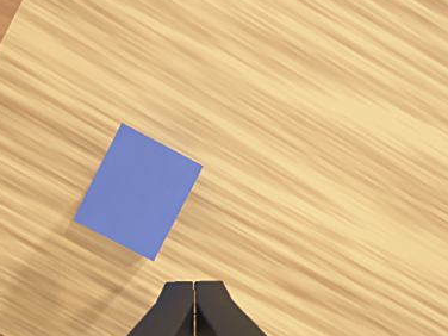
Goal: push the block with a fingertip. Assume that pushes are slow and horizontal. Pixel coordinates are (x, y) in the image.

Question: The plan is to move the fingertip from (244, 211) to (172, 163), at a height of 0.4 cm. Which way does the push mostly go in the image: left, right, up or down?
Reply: left

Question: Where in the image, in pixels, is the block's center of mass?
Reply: (144, 191)

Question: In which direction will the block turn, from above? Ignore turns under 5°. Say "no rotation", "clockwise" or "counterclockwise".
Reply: counterclockwise
